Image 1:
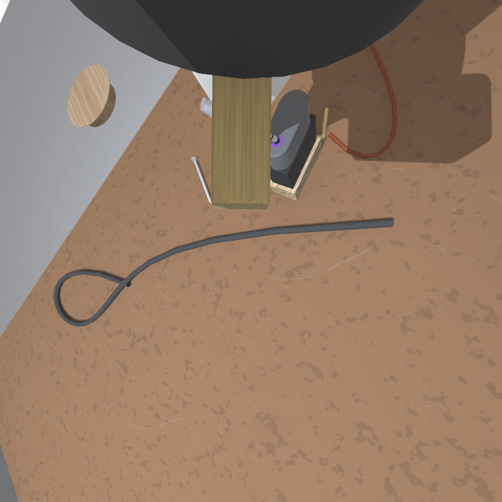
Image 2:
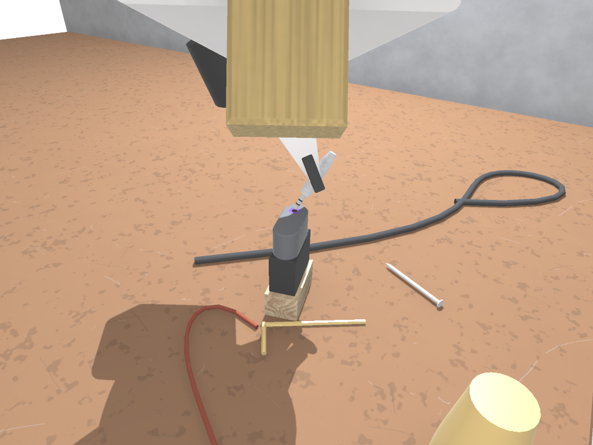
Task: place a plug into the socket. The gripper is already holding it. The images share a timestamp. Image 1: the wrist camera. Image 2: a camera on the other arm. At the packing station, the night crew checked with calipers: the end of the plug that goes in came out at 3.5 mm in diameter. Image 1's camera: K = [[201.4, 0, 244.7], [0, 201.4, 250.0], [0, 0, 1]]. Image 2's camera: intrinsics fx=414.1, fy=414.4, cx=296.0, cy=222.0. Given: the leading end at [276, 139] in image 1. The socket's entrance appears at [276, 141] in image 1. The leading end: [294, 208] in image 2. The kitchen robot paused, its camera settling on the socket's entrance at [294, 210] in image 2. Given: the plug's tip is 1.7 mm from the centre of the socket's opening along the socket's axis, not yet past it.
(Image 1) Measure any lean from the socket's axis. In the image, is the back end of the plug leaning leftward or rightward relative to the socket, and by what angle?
Leftward, 31°

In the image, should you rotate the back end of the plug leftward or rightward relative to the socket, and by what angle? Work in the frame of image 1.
Rightward, 31°

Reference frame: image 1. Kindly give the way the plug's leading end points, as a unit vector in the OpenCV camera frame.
[0.80, 0.01, 0.61]

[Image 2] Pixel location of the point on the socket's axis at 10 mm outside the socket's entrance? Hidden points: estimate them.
[294, 198]

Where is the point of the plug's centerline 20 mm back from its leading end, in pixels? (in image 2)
[309, 187]

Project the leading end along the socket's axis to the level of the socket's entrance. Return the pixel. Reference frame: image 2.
[294, 210]

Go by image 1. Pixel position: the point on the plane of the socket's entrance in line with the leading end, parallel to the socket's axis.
[276, 141]
